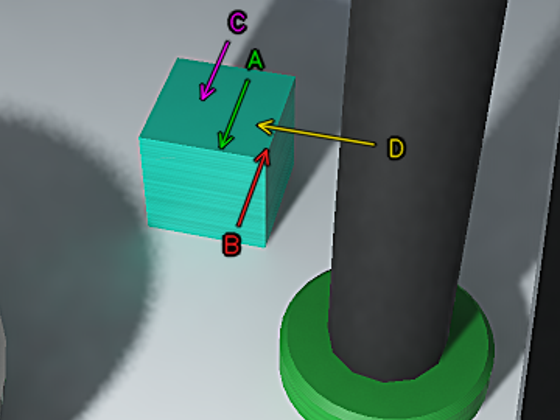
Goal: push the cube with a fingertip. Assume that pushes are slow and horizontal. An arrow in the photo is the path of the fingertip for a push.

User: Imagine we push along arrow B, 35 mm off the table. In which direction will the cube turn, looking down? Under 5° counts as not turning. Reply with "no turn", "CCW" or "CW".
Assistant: CCW
